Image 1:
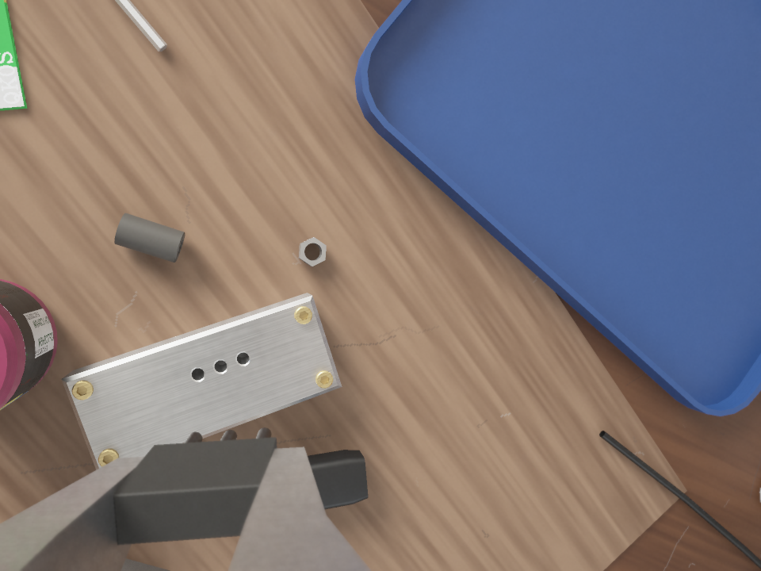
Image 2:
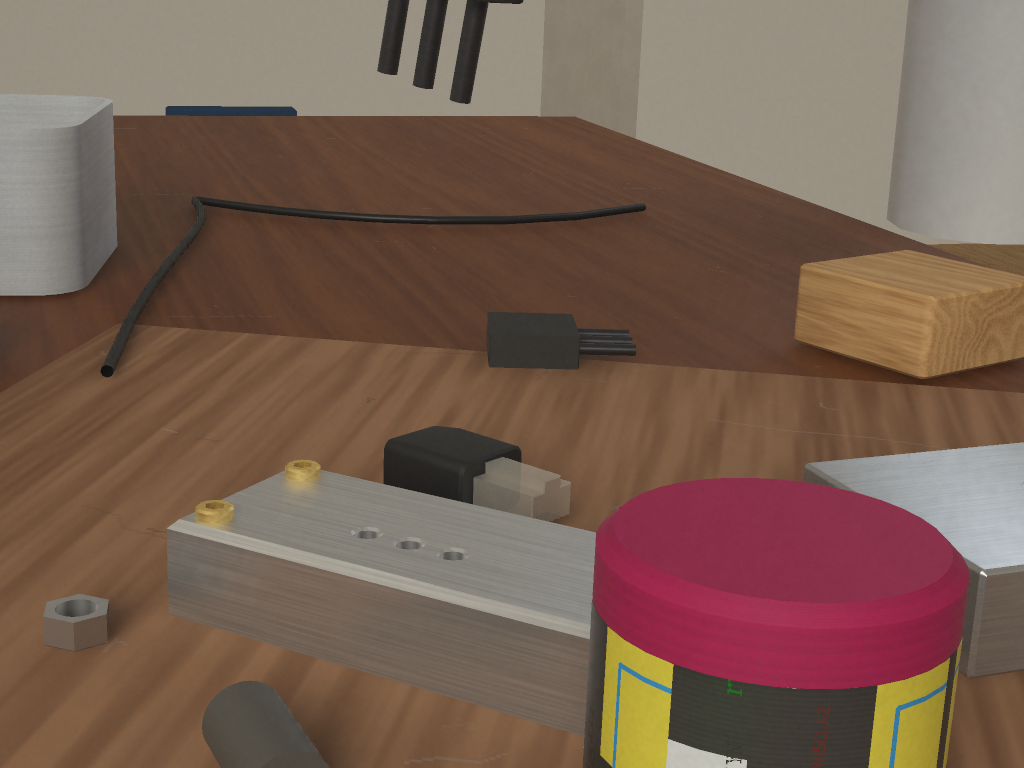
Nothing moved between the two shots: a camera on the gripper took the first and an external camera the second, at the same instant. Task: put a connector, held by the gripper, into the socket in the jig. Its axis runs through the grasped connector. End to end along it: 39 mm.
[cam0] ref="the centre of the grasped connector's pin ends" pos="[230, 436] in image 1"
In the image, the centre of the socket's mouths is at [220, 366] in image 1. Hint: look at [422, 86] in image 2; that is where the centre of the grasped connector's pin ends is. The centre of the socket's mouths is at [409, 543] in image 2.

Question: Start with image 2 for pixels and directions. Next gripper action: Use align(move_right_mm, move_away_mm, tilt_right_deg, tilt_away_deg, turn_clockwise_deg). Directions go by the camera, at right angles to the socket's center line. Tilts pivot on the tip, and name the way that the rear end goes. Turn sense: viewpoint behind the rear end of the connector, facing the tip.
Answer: align(-0.6, -4.8, -8, 6, -15)
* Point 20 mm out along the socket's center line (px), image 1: [219, 378]
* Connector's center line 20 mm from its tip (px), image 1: [212, 470]
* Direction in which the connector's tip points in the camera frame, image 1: [-0.07, -0.10, 0.99]
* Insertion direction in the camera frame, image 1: [-0.24, -0.05, 0.97]
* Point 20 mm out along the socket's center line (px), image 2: [411, 422]
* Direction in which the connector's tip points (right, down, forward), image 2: [-0.19, 0.91, 0.36]
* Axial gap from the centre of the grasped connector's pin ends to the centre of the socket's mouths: 71 mm
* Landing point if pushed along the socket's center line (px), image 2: [413, 531]
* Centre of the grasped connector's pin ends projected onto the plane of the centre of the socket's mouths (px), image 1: [230, 376]

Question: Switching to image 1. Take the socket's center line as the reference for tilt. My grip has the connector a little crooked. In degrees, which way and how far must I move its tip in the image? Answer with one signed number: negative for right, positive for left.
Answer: 10°

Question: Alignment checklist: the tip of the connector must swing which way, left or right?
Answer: left

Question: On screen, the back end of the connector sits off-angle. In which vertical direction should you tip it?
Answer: Up

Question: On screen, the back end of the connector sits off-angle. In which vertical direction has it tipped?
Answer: Down
